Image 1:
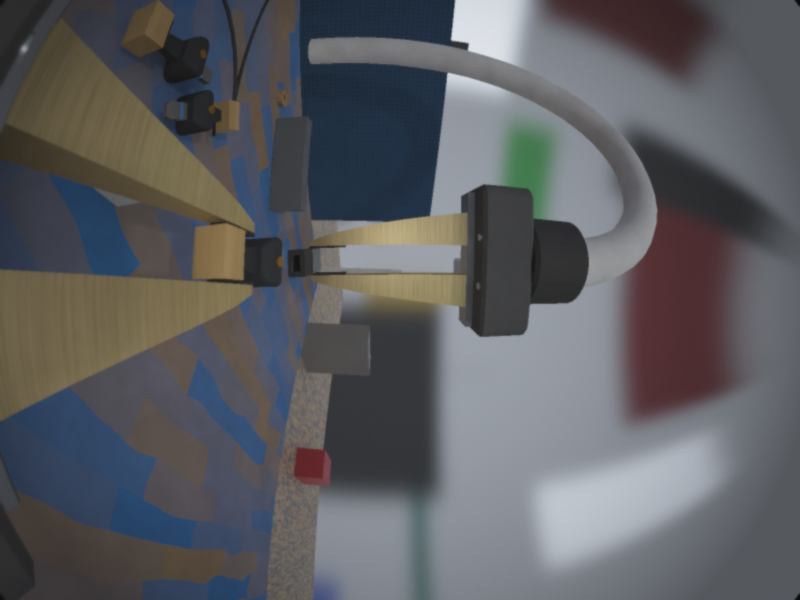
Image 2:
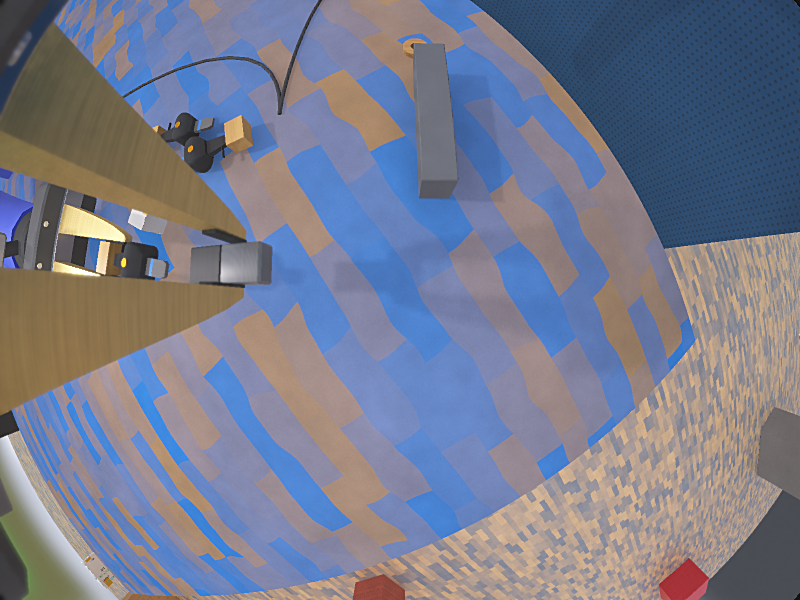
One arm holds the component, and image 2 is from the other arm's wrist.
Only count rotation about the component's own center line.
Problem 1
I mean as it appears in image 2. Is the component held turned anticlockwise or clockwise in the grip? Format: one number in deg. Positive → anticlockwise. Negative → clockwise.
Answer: 0.0
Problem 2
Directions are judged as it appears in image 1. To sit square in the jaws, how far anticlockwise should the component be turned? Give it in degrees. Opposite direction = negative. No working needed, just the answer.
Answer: 0.0
